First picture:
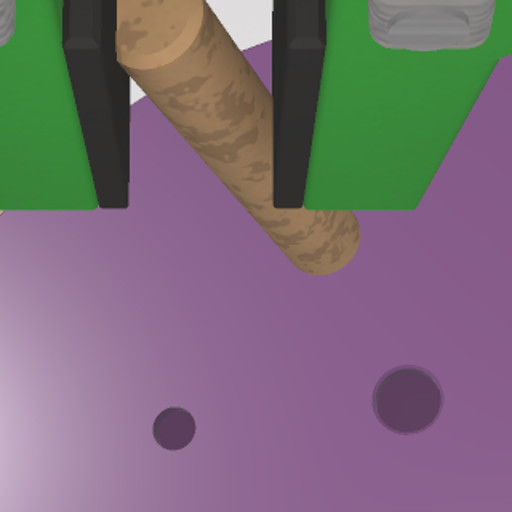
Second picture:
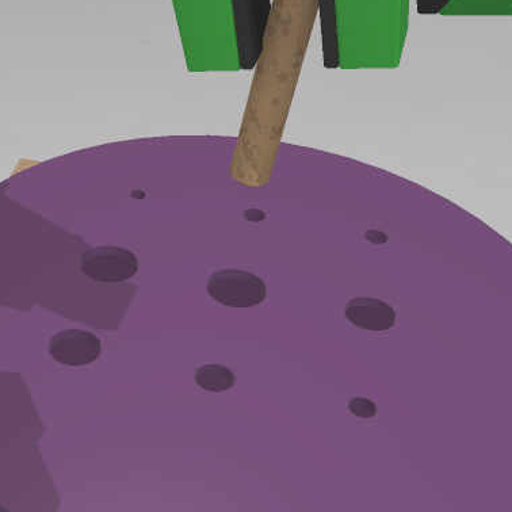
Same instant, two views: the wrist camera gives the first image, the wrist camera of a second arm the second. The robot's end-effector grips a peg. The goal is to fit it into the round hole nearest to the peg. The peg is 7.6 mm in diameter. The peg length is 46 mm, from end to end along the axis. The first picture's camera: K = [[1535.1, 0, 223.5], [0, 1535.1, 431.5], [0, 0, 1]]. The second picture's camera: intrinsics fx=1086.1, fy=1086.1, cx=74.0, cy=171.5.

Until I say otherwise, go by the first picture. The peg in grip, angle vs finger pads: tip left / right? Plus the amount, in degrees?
19° right

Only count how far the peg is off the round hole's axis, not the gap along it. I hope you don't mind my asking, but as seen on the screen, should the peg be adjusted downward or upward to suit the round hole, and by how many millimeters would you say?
Downward, 3.6 mm

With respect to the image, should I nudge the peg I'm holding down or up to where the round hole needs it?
down

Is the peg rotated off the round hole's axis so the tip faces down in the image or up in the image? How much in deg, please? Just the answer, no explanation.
2° down

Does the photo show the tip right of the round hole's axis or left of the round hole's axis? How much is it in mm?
2.2 mm left

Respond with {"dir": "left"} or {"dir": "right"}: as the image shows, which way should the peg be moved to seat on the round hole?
{"dir": "right"}

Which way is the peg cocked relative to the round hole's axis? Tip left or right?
Right

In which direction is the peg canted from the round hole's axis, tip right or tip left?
Right
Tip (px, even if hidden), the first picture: (324, 240)
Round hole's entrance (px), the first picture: (407, 399)
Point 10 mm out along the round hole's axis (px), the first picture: (399, 382)
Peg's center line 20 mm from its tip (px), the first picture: (262, 161)
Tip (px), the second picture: (249, 176)
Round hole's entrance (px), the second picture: (214, 376)
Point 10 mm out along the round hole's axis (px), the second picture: (218, 342)
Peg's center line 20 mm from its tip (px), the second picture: (273, 87)
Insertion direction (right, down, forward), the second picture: [-0.02, 0.84, 0.55]
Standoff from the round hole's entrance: 55.3 mm
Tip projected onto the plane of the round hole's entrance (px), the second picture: (220, 390)
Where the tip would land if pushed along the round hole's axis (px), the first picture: (390, 373)

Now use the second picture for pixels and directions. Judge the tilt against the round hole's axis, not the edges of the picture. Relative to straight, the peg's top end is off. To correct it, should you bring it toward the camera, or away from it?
away

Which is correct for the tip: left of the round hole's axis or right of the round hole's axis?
Right

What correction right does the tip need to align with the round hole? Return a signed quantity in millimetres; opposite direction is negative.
-1.7
